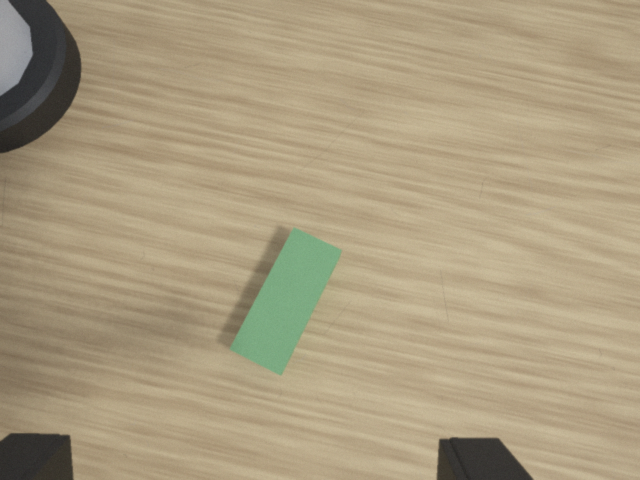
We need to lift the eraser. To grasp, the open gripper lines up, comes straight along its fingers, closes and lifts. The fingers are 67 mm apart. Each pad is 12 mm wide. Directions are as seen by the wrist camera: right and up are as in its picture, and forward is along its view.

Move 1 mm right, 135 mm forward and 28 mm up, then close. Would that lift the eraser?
Yes

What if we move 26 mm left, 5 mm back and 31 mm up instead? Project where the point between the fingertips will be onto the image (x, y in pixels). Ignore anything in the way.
(101, 302)
